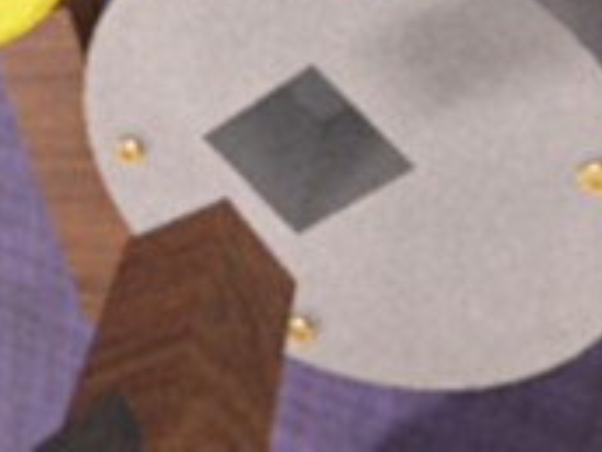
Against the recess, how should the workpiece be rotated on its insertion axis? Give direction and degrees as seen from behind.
Anticlockwise 7°
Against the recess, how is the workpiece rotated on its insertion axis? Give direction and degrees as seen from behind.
Clockwise 7°
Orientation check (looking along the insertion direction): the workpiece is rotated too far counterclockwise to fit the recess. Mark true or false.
False
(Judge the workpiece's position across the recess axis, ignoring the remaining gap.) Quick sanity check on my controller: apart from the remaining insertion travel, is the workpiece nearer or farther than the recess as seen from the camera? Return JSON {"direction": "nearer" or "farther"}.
{"direction": "farther"}
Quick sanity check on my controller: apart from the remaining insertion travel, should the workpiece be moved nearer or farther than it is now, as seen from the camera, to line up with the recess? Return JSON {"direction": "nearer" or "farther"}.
{"direction": "nearer"}
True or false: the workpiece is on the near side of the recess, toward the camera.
False
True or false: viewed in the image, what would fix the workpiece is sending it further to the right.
True
